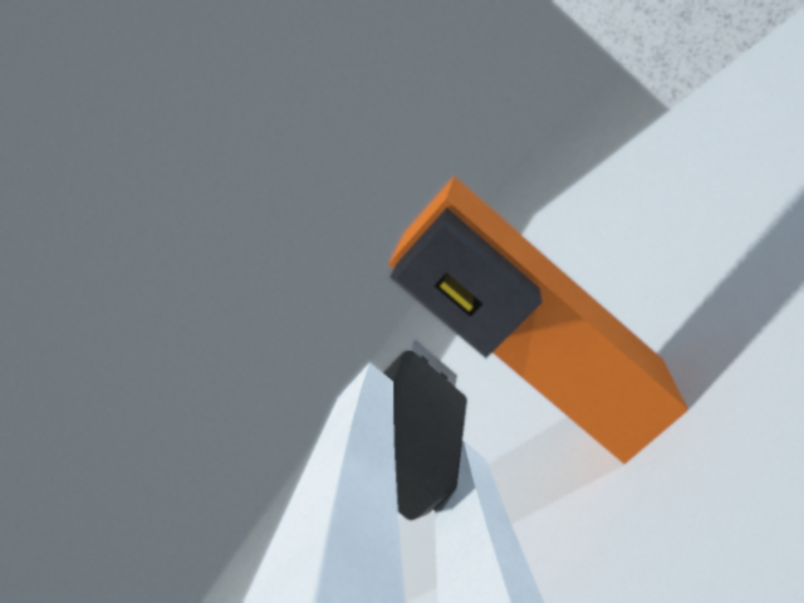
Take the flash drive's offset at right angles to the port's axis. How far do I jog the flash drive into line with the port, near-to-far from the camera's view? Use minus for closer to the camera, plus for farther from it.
-6 mm

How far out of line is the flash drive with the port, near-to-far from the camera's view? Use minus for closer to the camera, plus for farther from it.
+6 mm

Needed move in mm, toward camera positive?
6 mm

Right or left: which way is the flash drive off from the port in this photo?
It's off to the left.

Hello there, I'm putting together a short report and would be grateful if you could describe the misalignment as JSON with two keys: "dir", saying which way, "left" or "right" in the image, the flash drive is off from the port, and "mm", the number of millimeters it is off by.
{"dir": "left", "mm": 3}

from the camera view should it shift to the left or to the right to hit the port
to the right
